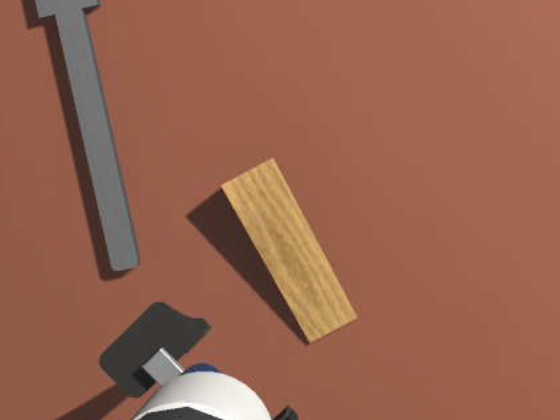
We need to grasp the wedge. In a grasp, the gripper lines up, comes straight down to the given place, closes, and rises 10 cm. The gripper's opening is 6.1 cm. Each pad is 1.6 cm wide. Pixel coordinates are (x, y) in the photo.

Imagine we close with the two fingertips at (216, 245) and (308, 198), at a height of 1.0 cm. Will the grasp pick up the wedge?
Yes.
